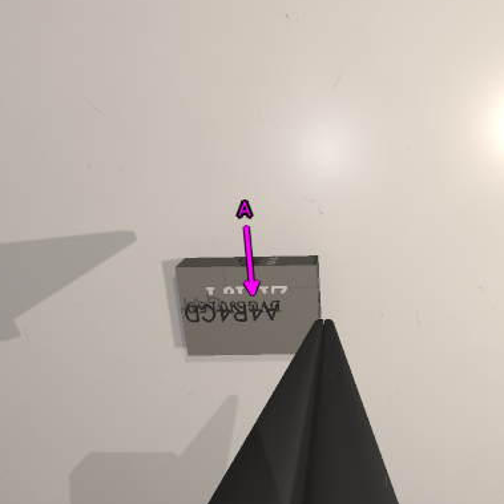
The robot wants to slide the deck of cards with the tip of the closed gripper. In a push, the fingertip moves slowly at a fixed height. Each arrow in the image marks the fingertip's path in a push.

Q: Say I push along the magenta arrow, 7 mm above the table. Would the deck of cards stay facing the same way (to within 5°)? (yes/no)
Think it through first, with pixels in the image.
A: The push goes from (246, 227) to (252, 292).
In the image, it goes mostly down.
The center of mass is at (252, 305).
The push's line passes through the center of mass.
Pushing down, through the center of mass, slides it with almost no turn.
Answer: yes
